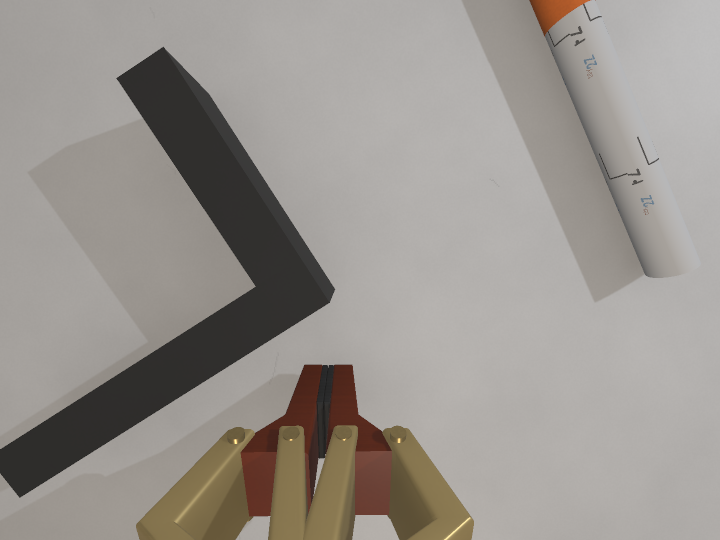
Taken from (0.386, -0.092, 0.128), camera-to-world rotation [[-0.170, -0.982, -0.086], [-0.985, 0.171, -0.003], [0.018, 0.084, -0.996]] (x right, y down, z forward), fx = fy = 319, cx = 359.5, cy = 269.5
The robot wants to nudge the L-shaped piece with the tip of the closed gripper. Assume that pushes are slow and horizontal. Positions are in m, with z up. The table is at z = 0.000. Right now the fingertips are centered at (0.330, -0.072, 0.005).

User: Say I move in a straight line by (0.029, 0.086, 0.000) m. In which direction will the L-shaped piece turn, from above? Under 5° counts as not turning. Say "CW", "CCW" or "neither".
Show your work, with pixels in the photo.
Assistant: The push goes from (328, 390) to (98, 358).
In the photo, it goes mostly left.
The center of mass is at (199, 296). Projected to the push's height, it's at (211, 291).
The push's line passes below the center of mass.
Pushing left, below the center of mass, turns it clockwise.
Answer: CW
